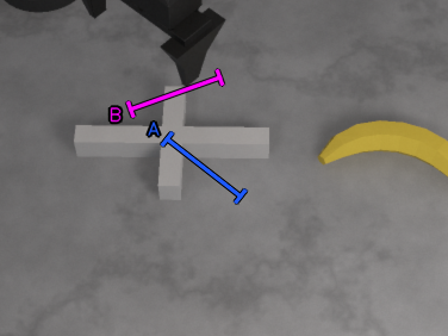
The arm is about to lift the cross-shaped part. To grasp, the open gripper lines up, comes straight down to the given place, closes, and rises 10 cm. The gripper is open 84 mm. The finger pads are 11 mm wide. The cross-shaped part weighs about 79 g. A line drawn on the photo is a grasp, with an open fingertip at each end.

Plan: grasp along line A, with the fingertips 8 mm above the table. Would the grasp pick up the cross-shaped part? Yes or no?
No
